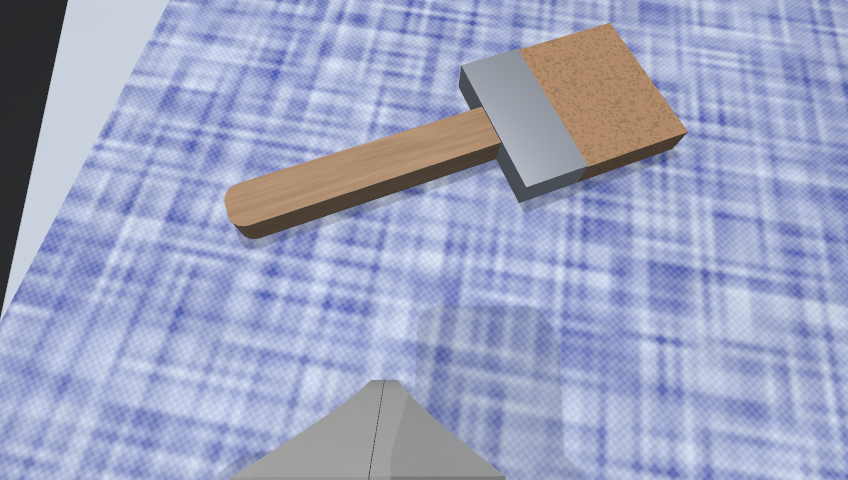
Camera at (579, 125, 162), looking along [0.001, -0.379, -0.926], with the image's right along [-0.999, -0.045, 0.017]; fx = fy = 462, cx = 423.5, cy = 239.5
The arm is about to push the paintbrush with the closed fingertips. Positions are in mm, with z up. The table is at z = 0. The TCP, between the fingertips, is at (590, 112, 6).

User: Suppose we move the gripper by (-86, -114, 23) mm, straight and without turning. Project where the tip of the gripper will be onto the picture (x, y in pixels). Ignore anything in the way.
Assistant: (637, 68)

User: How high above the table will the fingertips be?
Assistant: 29 mm

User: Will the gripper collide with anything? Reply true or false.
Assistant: false

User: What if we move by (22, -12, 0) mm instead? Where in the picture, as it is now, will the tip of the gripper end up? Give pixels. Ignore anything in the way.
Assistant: (321, 344)
